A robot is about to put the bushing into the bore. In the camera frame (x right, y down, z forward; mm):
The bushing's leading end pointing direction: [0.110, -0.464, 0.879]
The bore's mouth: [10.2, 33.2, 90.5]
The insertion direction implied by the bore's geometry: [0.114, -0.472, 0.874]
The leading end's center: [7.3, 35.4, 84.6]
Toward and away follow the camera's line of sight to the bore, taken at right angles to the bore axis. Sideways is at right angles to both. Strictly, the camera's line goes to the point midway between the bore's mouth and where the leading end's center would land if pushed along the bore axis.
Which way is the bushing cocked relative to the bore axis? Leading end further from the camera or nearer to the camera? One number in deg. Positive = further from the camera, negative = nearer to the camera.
1
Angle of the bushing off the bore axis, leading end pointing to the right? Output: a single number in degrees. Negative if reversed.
0
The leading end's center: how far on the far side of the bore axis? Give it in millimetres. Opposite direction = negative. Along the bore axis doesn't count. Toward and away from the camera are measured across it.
-0.9
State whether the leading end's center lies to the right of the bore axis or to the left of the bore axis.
Left
